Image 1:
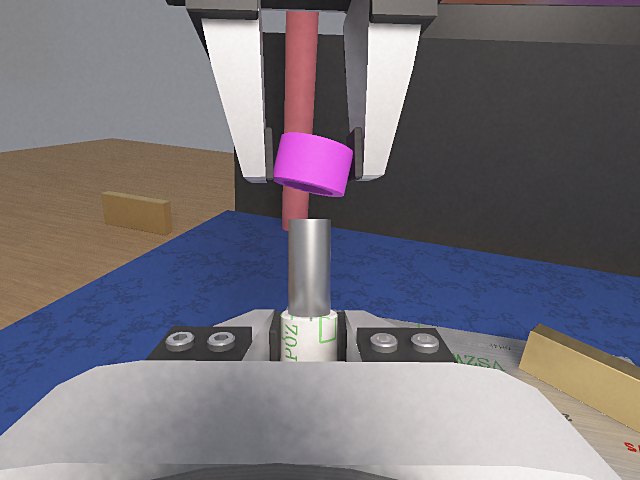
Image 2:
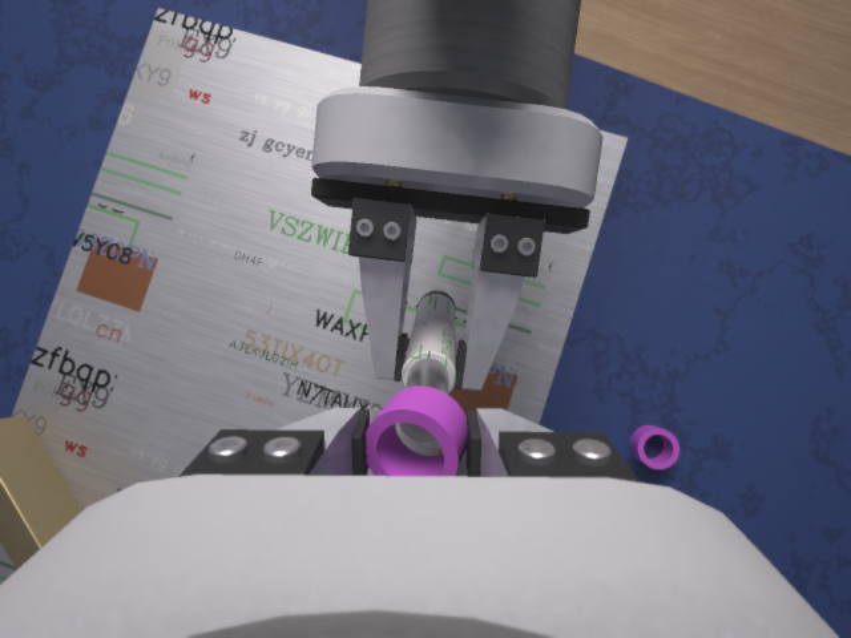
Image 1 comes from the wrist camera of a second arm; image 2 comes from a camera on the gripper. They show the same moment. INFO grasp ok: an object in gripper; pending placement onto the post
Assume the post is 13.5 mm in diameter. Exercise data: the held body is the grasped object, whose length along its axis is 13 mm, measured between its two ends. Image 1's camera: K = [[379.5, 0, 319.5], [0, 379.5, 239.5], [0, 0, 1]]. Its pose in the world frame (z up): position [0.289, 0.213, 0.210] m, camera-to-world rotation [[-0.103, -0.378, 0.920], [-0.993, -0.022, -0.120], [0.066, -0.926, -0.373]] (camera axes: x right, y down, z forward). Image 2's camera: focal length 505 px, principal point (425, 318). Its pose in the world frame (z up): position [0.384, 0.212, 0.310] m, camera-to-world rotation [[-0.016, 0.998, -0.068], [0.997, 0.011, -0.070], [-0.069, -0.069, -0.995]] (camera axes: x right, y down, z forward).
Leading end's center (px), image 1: (307, 188)
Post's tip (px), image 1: (309, 219)
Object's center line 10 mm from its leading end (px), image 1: (314, 156)
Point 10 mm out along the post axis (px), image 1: (309, 187)
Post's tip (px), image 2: (423, 420)
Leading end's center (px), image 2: (425, 427)
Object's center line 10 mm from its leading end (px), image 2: (413, 447)
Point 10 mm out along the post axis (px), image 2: (421, 439)
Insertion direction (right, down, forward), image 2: [0.05, -0.29, 0.96]
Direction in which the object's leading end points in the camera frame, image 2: [0.27, -0.28, 0.92]
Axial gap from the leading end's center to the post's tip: 10 mm
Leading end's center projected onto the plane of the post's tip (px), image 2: (427, 409)
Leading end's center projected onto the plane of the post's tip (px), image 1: (307, 219)
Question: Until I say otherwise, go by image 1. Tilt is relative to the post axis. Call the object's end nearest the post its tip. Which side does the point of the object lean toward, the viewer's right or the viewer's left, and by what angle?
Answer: The viewer's left, 13°
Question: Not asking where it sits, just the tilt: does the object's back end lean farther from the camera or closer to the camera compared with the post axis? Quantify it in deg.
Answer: 1 deg farther
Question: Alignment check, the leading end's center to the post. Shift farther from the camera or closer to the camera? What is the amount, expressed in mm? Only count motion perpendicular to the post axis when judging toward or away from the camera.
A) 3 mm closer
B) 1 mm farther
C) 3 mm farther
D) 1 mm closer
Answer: C
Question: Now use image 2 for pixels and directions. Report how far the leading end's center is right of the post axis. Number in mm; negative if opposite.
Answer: +1
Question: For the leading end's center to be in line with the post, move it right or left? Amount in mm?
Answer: 1 mm left
